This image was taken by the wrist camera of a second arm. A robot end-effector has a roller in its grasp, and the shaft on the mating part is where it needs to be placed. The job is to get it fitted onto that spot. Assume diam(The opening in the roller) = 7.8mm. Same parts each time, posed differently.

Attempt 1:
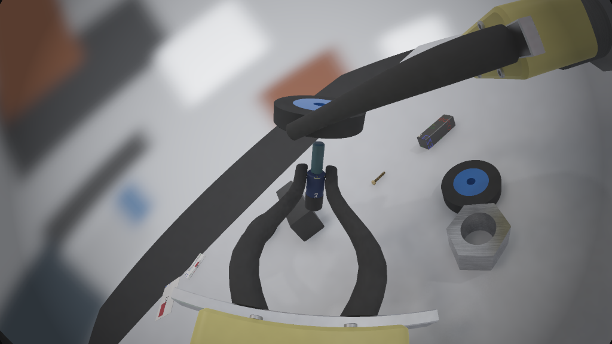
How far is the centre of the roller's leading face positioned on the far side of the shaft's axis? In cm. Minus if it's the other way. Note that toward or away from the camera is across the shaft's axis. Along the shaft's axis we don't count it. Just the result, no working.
0.05
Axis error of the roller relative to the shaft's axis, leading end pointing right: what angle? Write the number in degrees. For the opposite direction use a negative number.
-1.3
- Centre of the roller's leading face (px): (318, 122)
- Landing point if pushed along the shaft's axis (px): (316, 142)

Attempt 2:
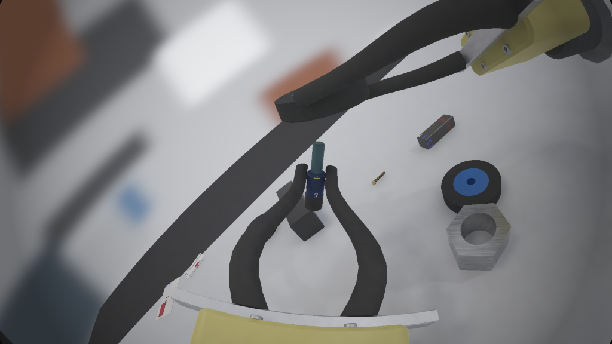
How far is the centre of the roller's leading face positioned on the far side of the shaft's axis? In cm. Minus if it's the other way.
-0.02
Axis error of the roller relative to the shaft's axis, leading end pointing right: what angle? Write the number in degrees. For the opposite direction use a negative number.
21.1
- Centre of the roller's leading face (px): (324, 104)
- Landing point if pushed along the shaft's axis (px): (321, 143)

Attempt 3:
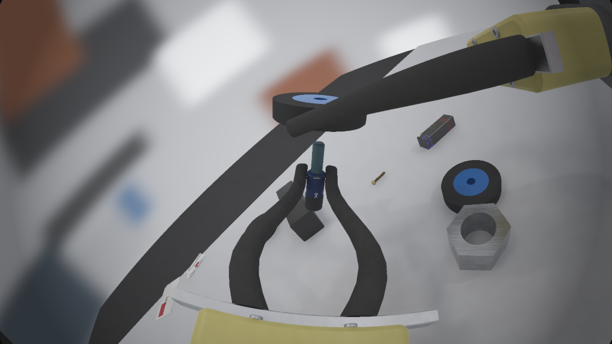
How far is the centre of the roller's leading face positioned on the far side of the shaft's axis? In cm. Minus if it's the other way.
-0.34
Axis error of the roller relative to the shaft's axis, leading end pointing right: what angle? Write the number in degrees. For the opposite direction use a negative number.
0.3
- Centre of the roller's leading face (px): (319, 117)
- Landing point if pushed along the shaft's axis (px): (317, 144)

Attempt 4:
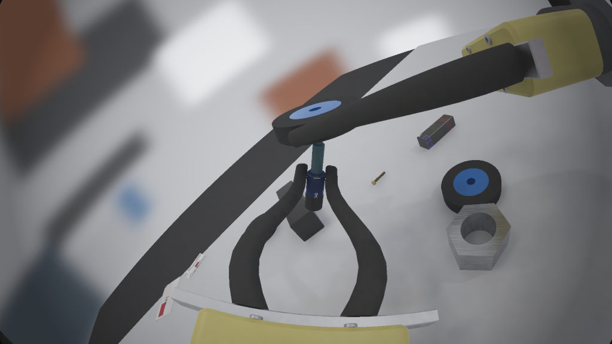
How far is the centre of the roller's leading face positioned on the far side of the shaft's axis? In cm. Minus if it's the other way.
0.01
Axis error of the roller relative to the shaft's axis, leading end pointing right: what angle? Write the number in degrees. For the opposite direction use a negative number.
19.9
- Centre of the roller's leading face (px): (320, 126)
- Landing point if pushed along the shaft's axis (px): (318, 142)

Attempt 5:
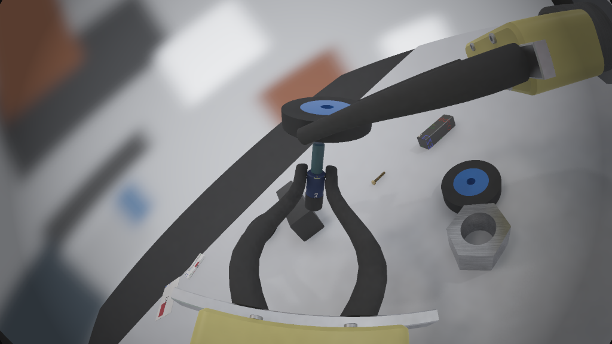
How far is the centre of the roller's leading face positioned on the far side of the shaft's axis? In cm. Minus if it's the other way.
0.12
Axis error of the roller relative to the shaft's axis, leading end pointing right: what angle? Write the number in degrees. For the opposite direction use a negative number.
3.5
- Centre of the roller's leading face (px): (326, 124)
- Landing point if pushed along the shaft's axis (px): (325, 142)

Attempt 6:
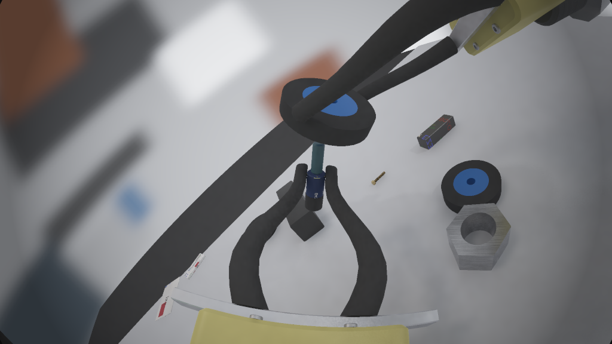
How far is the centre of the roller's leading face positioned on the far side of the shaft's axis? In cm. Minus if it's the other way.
-0.25
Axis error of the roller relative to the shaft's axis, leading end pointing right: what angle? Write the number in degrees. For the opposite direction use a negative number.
-11.2
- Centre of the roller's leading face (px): (325, 115)
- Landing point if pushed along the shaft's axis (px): (322, 144)

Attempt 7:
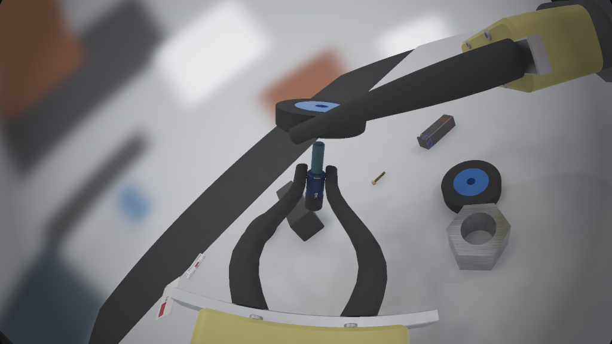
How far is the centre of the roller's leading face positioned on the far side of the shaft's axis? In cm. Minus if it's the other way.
0.00
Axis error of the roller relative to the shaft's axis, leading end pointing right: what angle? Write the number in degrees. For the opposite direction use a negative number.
0.0
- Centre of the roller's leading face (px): (320, 124)
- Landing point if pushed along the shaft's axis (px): (318, 142)

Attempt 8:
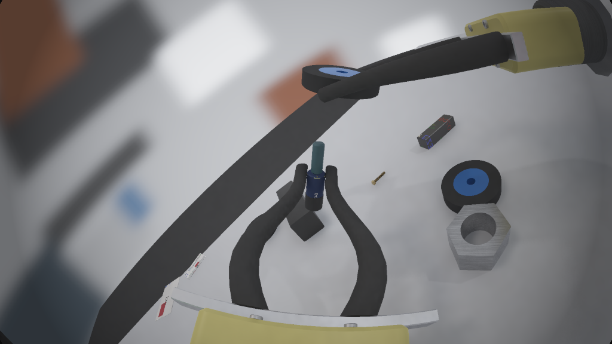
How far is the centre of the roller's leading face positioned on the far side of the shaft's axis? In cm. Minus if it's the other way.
2.72
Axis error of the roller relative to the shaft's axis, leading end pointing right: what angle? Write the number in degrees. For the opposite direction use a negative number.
-1.4
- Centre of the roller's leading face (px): (340, 87)
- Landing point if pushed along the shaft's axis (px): (335, 131)
